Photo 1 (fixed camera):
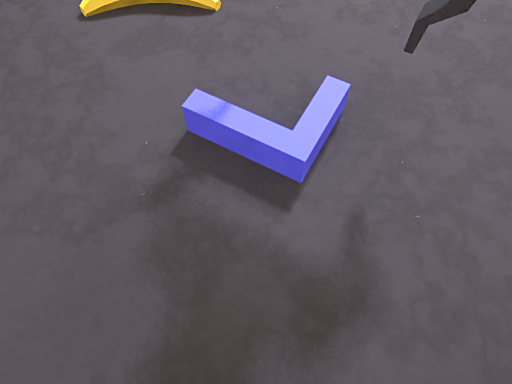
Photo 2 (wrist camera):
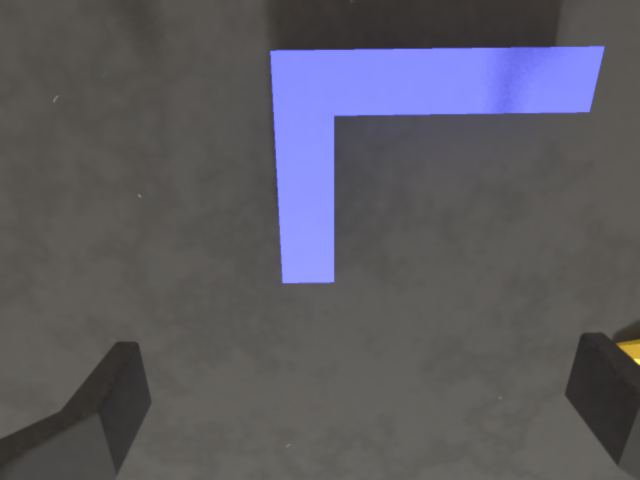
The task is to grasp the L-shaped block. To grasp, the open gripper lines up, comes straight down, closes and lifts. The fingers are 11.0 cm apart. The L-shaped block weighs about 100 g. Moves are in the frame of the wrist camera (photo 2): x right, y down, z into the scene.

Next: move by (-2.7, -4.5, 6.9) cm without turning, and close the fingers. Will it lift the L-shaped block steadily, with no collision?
Yes.

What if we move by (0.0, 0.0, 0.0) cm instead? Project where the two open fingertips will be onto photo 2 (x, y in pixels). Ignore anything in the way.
(145, 373) and (572, 364)

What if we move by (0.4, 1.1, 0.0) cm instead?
(160, 418) and (586, 409)

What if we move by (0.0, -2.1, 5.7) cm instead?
(204, 276) and (486, 270)

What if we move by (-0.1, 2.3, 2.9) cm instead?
(177, 419) and (516, 412)

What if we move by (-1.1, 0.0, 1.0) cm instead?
(121, 363) and (512, 355)

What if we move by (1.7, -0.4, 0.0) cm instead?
(211, 360) and (638, 351)

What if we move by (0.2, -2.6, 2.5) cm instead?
(185, 267) and (533, 260)

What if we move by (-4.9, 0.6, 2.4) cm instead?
(20, 370) and (372, 363)
